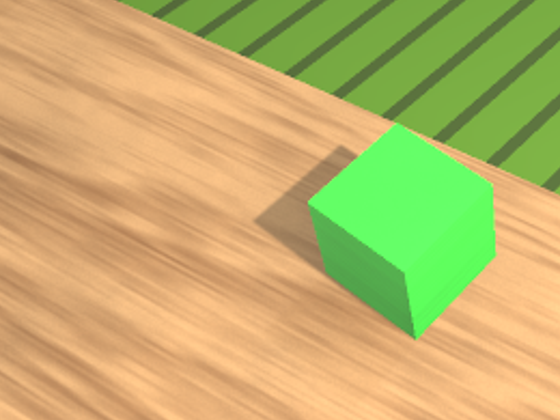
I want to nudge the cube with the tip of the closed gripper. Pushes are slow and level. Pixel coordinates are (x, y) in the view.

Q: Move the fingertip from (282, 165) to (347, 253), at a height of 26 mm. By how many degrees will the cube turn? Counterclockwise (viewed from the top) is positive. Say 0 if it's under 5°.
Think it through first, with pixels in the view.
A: In the view, it goes mostly down.
The center of mass is at (406, 230). Projected to the push's height, it's at (404, 220).
The push's line passes left of the center of mass.
Pushing down, left of the center of mass, turns it counterclockwise.
Answer: 22
